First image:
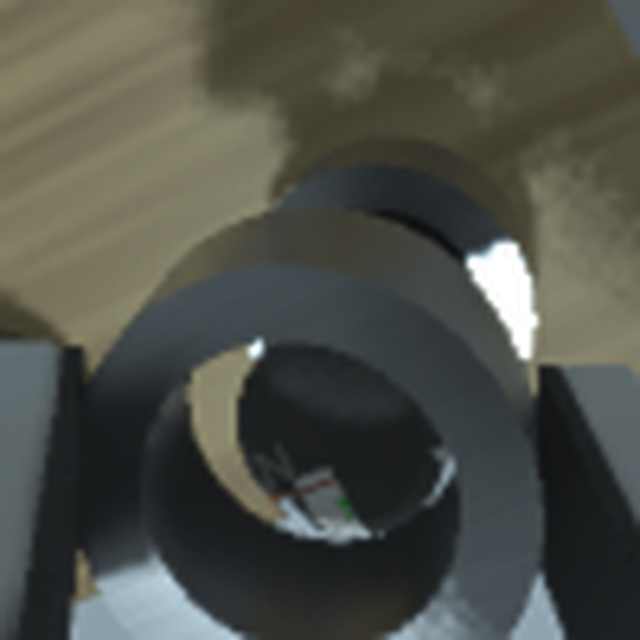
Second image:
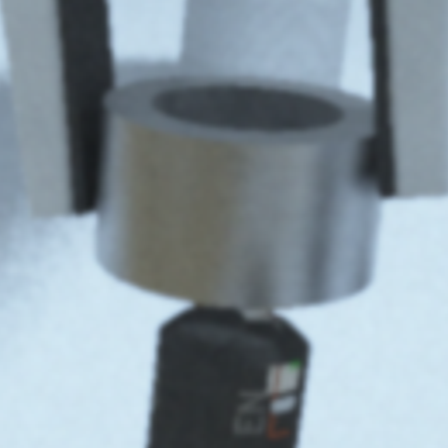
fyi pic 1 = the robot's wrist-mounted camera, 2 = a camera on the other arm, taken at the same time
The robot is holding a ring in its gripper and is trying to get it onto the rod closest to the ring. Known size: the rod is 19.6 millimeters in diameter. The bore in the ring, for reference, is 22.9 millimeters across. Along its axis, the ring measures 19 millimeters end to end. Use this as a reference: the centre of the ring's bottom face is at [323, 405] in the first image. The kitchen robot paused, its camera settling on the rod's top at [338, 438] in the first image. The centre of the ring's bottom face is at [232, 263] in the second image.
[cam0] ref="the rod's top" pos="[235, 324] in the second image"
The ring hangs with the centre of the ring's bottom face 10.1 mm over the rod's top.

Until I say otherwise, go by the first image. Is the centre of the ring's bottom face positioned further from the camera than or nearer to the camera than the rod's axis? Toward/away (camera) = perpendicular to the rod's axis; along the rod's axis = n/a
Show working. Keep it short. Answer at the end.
The first image: leading end at [323, 405], rod at [338, 438]
The second image: leading end at [232, 263], rod at [235, 324]
Let g be the gap along the axis, d the offset away from the first image's camera, and s the offset to the right in the first image
s ≈ -2.1 mm
In the first image it looks -2.0 mm out along the axis: 0.37 g + 0.93 d + 0.02 s = -2.0
In the second image it looks 7.3 mm out along the axis: 0.94 g + 0.3 d + 0.17 s = 7.3
Solving: g = 10.1 mm, d = -6.1 mm
Answer: nearer
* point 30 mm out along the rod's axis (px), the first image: [287, 588]
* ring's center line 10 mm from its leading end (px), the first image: [310, 449]
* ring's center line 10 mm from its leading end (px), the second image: [240, 184]
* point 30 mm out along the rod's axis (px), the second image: [263, 93]
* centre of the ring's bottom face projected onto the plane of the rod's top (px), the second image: [223, 340]
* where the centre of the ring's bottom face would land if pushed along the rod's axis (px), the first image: [338, 367]
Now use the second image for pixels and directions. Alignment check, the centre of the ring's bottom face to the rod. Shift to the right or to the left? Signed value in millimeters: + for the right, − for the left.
1.2
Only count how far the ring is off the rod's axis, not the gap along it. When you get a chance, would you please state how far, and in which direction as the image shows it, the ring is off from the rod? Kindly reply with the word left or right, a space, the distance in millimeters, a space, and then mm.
left 1.2 mm
